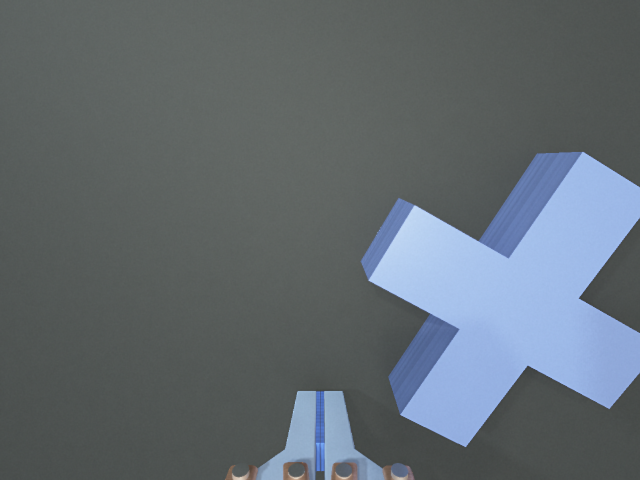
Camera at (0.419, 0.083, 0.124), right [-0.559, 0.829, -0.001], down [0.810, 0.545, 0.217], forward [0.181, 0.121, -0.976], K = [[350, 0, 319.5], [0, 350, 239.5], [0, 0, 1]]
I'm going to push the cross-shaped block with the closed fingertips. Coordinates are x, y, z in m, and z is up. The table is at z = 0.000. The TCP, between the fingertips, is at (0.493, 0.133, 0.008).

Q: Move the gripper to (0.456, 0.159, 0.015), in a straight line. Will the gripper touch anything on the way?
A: Yes.

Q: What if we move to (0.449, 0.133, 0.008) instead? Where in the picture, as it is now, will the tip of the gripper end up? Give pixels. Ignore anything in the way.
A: (389, 313)

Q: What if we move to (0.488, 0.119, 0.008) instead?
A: (296, 375)

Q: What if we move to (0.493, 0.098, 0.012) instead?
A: (238, 362)

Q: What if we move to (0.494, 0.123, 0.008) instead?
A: (298, 390)
